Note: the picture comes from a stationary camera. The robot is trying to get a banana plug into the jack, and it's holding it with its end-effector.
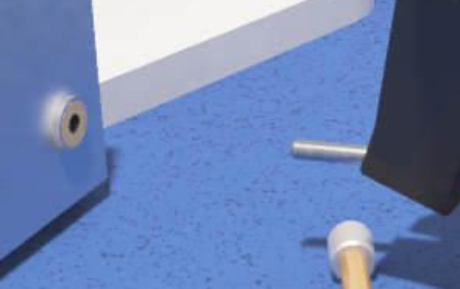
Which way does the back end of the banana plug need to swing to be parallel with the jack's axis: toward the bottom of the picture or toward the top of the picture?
Down
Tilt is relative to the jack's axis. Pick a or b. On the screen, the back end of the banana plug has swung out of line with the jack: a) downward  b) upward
b
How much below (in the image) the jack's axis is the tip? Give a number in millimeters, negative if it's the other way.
-1.0
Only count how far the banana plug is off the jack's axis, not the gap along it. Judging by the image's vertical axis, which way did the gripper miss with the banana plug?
Up
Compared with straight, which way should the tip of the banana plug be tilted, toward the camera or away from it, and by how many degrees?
Away from the camera, 9°
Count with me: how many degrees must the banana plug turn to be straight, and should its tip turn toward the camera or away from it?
9 degrees, away from the camera.
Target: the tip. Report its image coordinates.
(293, 148)
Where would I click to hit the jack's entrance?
(74, 123)
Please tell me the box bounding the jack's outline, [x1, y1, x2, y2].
[68, 113, 79, 133]
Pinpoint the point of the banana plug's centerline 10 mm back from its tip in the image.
(341, 153)
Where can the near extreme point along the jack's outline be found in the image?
(68, 123)
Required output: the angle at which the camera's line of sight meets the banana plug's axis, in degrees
74°
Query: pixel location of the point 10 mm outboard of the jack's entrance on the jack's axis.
(115, 129)
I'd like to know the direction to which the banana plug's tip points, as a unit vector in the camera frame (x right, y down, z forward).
[-0.97, -0.06, 0.24]
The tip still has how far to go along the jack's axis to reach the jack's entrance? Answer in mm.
51.3 mm
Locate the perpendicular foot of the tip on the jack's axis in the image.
(293, 154)
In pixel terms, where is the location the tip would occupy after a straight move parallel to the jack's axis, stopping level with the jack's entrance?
(73, 118)
